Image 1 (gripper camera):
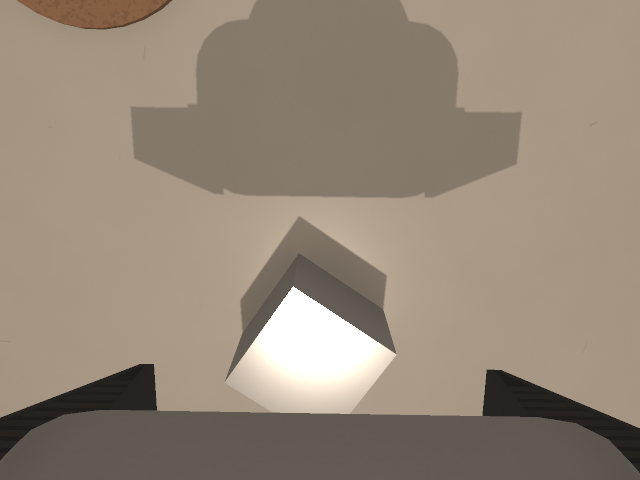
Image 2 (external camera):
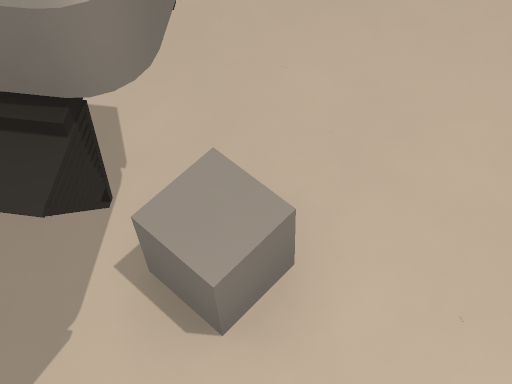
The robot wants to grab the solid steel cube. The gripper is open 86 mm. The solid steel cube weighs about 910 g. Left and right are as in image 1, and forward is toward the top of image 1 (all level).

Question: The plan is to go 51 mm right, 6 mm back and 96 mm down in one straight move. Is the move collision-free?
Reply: No.
